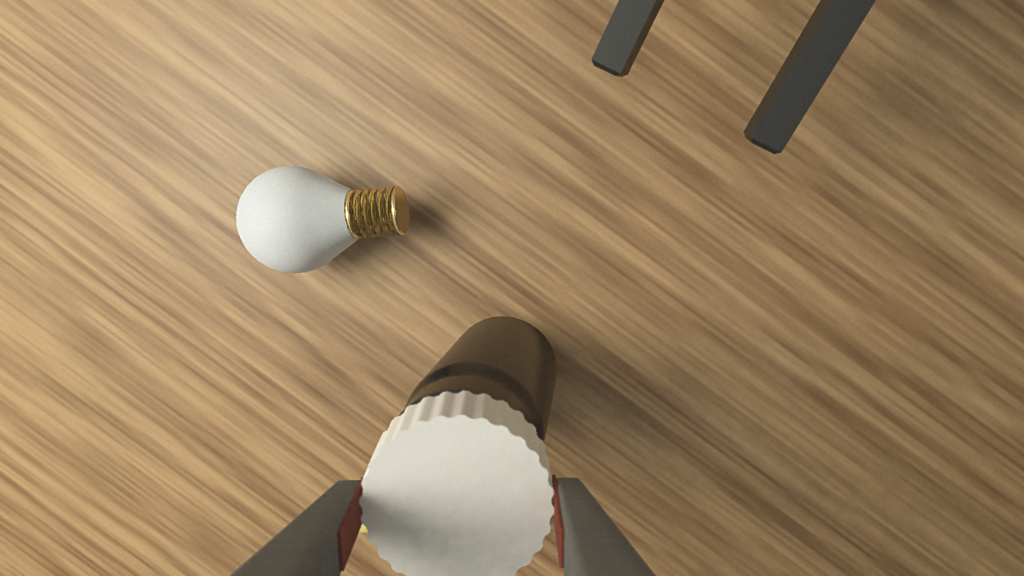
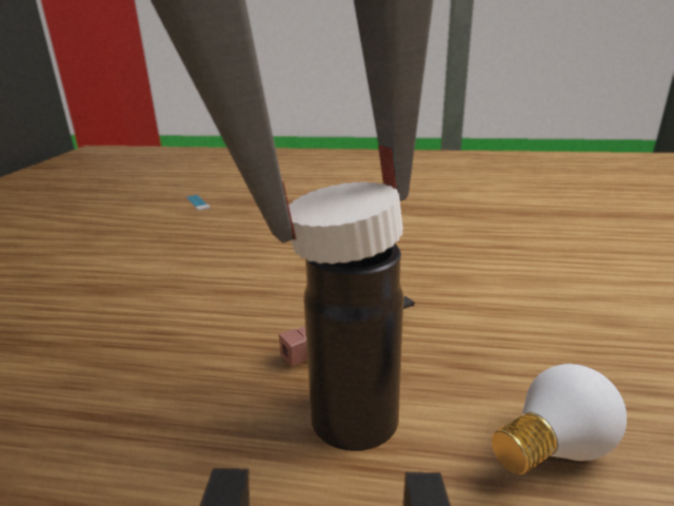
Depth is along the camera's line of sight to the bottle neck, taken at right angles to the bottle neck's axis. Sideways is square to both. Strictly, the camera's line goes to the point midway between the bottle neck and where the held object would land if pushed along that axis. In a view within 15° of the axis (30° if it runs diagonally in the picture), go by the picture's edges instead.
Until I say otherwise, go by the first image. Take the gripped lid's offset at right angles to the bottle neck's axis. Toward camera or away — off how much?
1.2 mm toward the camera.

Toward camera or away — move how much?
1.2 mm away from the camera.

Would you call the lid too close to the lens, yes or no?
Yes

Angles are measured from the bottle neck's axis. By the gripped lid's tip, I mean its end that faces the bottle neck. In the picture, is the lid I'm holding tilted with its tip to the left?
Yes

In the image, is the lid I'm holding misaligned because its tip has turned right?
No

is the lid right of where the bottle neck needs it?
yes

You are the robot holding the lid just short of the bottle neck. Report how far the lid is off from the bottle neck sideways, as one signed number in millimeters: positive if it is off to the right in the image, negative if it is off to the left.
+2.2 mm

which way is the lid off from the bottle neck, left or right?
right
